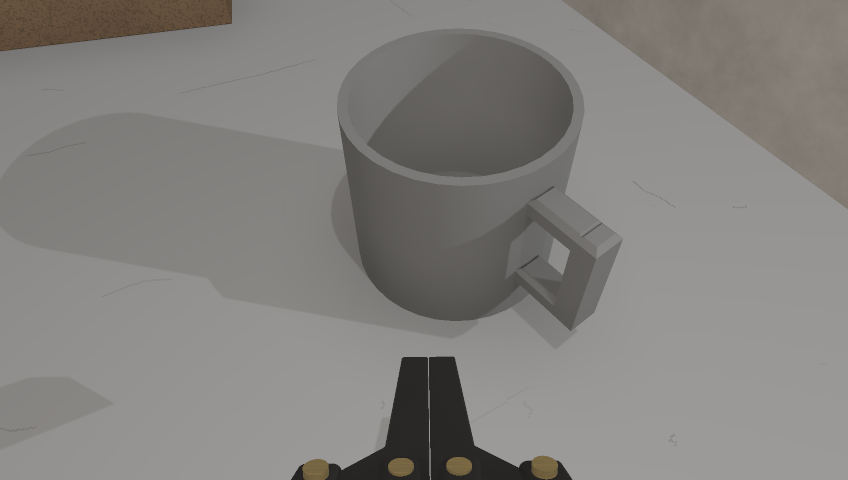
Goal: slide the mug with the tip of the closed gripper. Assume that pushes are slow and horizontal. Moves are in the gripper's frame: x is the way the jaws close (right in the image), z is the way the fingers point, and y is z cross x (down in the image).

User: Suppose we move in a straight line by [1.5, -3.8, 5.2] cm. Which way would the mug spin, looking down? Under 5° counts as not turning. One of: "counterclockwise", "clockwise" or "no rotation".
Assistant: no rotation
